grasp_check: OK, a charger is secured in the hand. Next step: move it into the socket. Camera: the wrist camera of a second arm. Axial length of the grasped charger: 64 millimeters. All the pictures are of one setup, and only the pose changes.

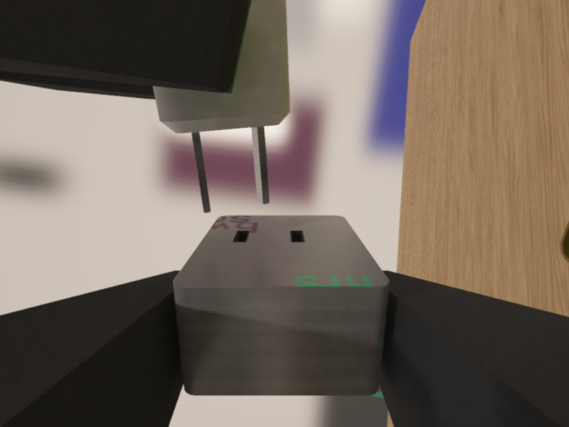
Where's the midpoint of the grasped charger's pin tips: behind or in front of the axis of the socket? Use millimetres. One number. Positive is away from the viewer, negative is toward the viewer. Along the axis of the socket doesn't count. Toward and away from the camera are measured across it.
+1

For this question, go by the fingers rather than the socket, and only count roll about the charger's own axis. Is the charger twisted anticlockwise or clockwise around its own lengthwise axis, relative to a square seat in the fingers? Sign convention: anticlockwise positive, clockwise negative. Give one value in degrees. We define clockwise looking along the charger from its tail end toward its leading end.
+16

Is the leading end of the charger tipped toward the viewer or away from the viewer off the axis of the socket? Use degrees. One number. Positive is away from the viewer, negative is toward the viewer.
+6

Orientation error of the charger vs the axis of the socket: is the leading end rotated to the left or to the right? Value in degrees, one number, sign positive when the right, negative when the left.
+4

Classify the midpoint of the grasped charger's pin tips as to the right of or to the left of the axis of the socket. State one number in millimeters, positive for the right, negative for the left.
-7

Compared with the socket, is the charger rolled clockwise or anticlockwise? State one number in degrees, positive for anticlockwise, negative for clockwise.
+16

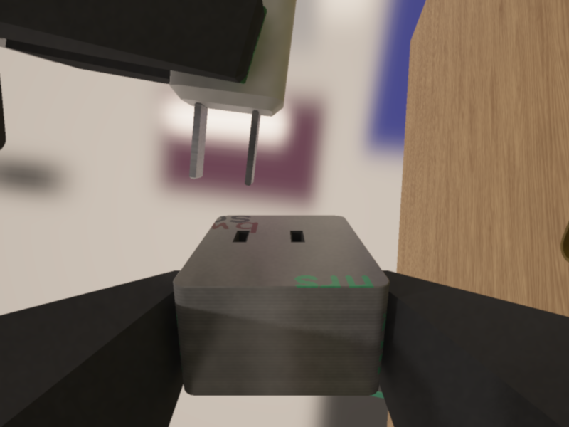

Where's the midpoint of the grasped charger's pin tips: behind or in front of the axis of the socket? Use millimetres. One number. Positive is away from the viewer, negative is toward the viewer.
+8

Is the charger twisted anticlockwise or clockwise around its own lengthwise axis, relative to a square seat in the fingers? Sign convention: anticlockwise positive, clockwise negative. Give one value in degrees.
0

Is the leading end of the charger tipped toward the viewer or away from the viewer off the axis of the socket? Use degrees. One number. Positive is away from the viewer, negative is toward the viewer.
-4

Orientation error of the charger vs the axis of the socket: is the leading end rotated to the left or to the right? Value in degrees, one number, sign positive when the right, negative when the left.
-8

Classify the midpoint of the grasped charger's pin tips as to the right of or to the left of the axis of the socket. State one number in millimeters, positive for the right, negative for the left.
-10

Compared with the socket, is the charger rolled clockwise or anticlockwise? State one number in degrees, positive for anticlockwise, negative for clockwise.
0

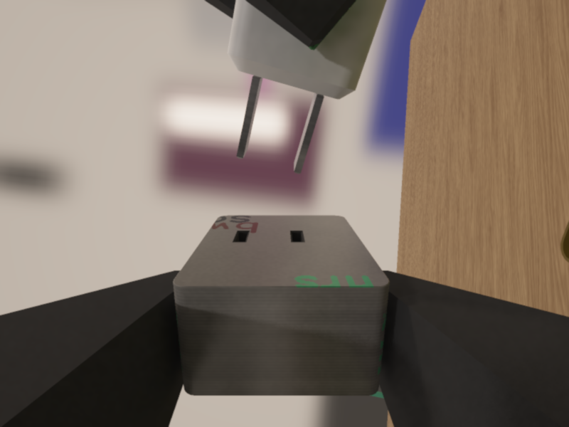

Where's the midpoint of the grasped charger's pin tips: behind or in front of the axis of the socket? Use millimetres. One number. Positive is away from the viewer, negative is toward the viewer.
+3

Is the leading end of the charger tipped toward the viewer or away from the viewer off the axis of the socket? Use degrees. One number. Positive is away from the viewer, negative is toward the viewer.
+12

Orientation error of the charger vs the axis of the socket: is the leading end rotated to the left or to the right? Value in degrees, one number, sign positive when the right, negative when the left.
-14

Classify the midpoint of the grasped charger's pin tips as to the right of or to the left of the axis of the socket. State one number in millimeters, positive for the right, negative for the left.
0

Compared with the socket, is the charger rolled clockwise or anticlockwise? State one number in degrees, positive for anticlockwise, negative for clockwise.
-1

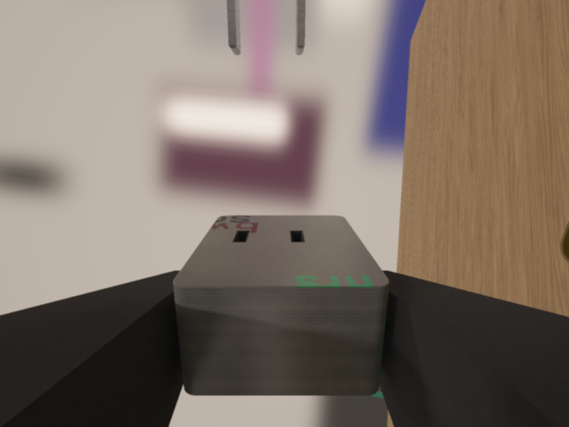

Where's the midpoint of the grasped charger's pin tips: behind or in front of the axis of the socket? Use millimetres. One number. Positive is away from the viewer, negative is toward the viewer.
0

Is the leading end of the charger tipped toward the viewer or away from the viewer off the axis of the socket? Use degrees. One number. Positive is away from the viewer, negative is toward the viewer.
0

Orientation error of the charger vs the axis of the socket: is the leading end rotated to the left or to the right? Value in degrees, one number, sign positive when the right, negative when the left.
0

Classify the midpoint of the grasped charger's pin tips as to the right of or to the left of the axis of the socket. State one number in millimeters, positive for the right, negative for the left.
0

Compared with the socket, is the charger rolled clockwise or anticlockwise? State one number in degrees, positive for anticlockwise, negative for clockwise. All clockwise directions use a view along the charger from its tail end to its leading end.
0

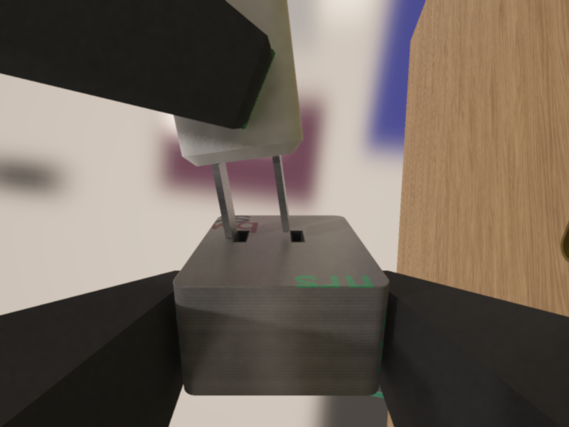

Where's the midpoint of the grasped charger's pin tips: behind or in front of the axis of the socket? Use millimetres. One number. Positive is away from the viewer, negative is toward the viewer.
0

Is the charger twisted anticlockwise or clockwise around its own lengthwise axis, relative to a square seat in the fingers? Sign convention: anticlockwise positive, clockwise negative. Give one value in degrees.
0

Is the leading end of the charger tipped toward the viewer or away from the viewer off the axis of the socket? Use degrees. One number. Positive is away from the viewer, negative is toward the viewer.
-1

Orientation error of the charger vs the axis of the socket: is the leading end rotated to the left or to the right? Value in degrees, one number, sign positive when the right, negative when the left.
+8

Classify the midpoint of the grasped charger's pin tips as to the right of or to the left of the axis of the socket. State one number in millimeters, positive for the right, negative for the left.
-2

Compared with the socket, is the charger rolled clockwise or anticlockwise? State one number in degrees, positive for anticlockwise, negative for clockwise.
-2

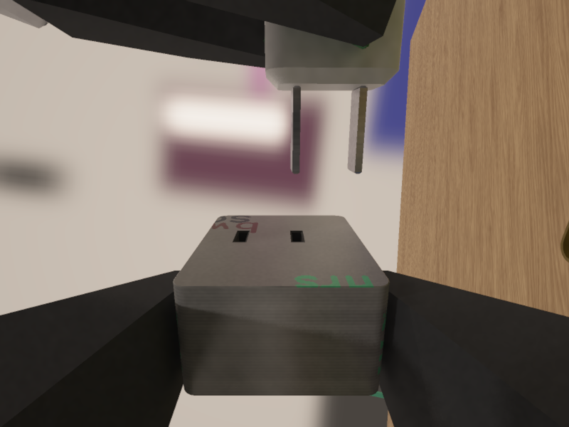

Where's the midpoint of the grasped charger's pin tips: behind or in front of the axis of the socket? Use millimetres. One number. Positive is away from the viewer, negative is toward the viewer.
0

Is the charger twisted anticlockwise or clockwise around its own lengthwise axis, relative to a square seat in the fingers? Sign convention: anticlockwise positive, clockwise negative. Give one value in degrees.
-10

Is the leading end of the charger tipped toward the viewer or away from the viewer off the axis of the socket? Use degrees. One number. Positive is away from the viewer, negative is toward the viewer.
0

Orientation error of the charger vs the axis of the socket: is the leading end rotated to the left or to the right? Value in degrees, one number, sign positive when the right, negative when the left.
0

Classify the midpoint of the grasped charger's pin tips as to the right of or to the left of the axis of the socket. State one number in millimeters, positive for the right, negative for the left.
+12

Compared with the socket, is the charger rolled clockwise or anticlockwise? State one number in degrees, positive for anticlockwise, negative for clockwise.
+2

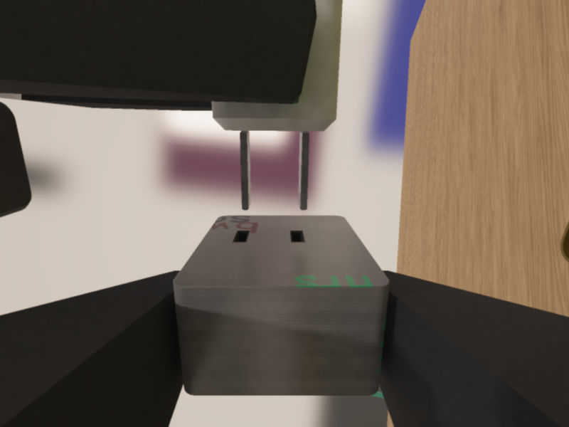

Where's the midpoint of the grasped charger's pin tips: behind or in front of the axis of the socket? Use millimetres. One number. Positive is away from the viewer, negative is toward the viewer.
+1

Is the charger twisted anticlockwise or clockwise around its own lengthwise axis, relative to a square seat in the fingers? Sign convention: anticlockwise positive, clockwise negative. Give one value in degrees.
0

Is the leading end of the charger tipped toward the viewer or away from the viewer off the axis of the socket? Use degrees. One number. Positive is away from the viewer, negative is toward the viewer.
+1

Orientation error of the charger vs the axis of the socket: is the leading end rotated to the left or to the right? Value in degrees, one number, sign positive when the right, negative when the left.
0

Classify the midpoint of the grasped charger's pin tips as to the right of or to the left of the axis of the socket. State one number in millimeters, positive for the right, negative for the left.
+1

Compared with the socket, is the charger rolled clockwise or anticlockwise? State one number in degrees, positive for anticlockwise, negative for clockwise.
+1

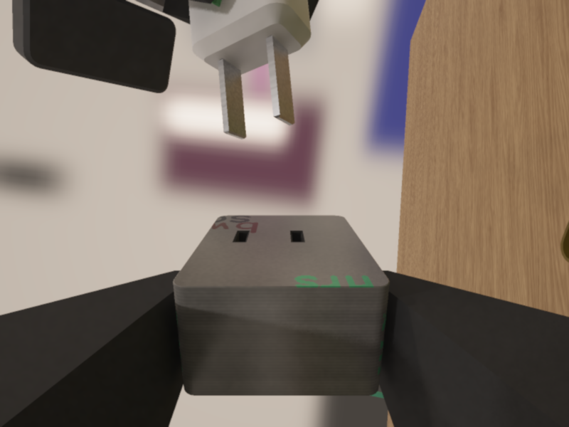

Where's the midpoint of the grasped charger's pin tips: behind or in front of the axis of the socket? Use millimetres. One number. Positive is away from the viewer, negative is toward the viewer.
+2

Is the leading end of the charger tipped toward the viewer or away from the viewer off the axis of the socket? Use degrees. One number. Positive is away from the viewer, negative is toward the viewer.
-19

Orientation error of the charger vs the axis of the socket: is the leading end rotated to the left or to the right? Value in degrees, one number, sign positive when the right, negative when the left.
+4

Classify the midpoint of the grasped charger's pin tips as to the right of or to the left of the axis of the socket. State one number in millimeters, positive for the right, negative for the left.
-2

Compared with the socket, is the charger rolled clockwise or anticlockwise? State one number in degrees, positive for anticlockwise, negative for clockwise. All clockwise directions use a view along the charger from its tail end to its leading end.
-29
